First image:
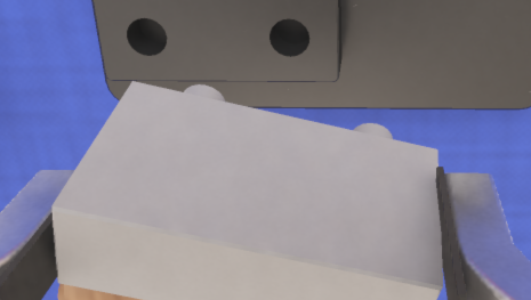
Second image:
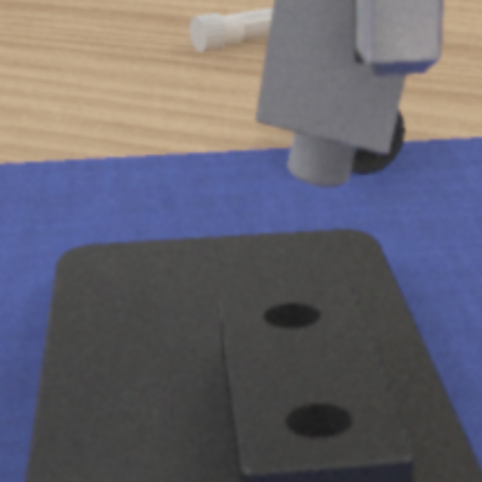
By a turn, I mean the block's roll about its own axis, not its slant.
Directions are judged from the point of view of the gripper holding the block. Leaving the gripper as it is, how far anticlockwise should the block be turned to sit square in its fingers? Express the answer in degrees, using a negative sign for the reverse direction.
+14
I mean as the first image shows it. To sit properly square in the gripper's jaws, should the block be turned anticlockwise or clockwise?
Anticlockwise
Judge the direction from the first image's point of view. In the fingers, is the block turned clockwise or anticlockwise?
Clockwise
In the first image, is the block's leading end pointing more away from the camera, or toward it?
Away
